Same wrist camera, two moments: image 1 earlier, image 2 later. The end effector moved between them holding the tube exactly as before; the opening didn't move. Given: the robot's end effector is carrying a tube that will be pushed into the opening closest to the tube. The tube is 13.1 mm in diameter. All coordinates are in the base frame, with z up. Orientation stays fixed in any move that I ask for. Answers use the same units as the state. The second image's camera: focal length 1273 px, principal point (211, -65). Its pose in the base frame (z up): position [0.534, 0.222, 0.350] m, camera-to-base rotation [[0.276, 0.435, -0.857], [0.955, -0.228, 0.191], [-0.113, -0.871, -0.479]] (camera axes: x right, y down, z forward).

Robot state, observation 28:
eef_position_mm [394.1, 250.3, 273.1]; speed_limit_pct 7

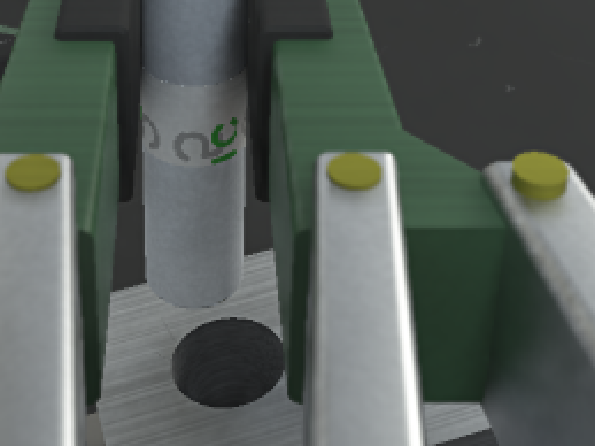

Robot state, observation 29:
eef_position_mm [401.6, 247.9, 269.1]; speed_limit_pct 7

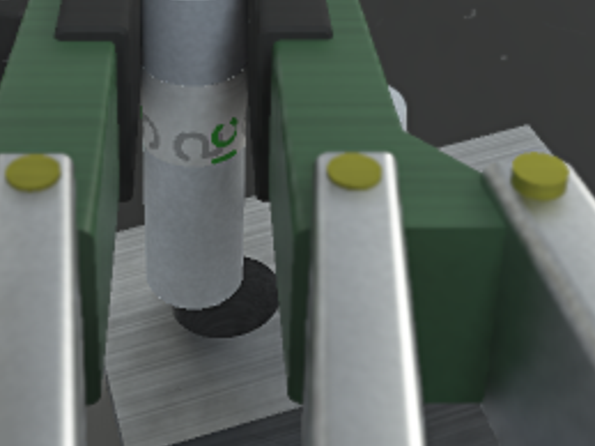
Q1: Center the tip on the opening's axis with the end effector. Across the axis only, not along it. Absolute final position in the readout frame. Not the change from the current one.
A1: [402.9, 251.6, 269.1]
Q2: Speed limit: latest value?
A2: 7%
